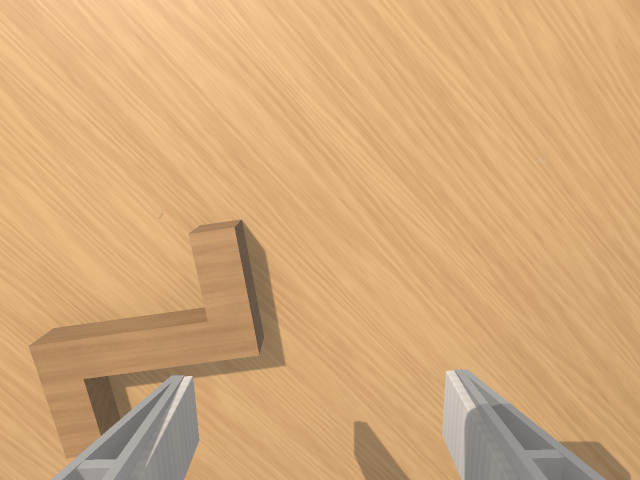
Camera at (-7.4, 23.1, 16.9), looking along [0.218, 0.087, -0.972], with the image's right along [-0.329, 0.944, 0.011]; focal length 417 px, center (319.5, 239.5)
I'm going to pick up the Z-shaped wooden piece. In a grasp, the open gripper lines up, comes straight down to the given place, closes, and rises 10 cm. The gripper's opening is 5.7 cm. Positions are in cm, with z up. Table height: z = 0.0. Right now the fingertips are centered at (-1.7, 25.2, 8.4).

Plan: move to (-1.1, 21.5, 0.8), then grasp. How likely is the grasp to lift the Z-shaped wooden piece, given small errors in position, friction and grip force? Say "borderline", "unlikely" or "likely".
likely

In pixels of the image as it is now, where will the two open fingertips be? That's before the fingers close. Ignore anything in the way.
(156, 276) and (297, 273)

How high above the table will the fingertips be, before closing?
0.8 cm
